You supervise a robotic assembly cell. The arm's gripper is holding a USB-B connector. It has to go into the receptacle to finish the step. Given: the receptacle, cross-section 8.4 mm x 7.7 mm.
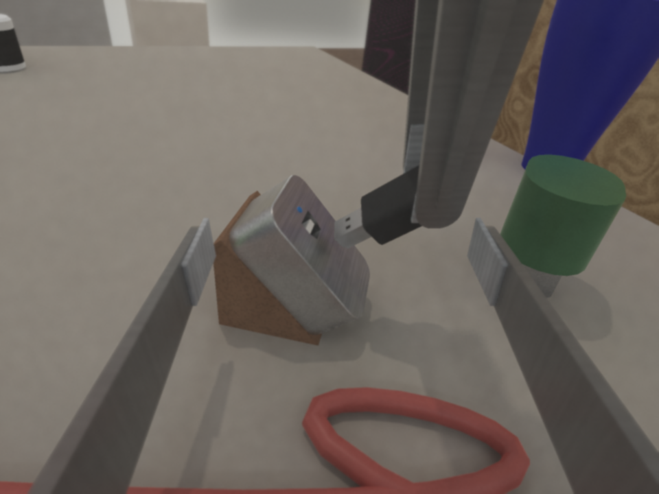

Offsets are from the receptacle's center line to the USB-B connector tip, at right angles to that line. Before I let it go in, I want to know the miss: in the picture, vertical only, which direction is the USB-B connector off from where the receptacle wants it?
Down
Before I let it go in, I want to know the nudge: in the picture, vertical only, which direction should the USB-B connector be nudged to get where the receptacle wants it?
Up
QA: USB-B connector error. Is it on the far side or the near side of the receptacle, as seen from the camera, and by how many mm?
Far side, 6.6 mm
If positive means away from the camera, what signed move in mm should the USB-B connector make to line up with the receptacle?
-6.6 mm
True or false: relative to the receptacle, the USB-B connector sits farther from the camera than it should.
True
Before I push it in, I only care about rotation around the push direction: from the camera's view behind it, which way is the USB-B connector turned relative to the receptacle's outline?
Counterclockwise
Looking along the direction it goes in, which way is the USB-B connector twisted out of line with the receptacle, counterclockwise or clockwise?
It's twisted 17.2° counterclockwise out of line.
